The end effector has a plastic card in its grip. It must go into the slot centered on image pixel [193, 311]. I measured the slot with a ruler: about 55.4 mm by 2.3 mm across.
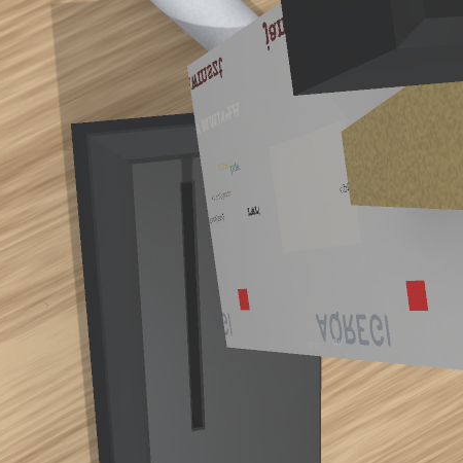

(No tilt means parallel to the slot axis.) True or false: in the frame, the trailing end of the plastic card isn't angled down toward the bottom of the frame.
True

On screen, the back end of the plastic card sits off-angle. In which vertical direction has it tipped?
Up

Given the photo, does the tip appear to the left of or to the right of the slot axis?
Left

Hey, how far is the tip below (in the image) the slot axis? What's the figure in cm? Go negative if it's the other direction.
-2.5

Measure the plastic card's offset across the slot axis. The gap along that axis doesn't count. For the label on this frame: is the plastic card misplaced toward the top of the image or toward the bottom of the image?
Top

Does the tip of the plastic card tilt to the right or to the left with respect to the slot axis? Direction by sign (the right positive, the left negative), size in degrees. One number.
-3.8

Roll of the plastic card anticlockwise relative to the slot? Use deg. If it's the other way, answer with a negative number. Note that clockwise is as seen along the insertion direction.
0.0
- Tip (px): (209, 207)
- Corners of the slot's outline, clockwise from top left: (182, 184), (192, 183), (203, 427), (193, 428)
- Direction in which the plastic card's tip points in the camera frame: [-0.34, 0.00, 0.94]
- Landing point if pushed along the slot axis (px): (187, 193)
